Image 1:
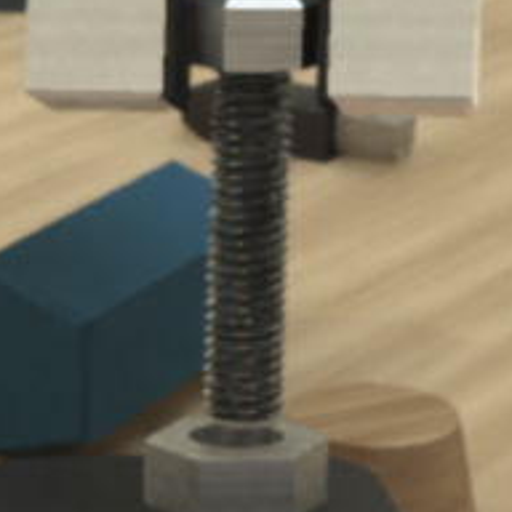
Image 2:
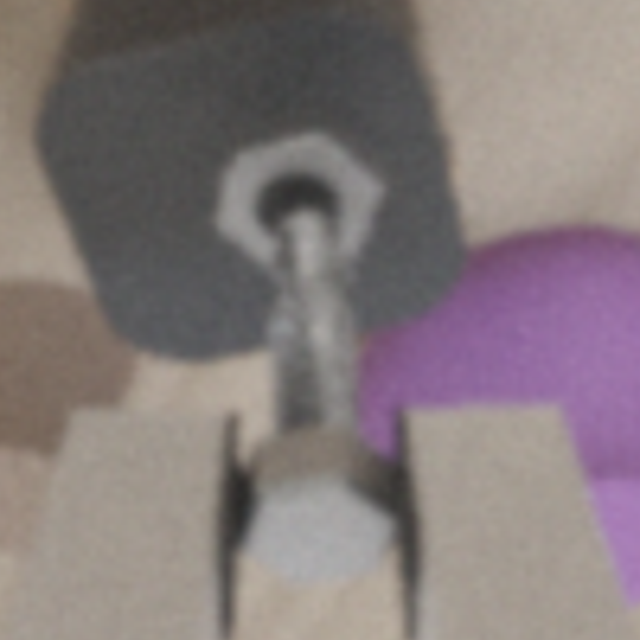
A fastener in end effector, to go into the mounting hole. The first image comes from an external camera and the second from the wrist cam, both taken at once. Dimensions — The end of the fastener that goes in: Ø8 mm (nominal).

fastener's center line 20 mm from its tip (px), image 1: [248, 219]
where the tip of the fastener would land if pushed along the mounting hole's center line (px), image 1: [242, 442]
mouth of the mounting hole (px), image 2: [298, 208]
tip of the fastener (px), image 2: [307, 242]
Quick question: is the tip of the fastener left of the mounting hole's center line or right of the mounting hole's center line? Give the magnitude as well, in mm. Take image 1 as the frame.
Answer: right, 0.6 mm
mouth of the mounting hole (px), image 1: [236, 435]
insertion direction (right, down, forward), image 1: [0.02, 0.97, 0.23]
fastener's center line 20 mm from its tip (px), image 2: [312, 366]
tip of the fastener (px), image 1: [242, 419]
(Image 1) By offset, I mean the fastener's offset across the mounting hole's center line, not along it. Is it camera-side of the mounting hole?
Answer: Yes.
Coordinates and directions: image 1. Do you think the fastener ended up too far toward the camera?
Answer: Yes
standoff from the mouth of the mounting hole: 2.4 mm
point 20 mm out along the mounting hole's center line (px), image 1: [237, 237]
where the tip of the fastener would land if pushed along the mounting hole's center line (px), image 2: [307, 229]
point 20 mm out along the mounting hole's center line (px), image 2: [297, 327]
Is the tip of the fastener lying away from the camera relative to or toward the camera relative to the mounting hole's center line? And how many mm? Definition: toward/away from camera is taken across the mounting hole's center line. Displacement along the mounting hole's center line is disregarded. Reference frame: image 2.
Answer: away, 2.7 mm
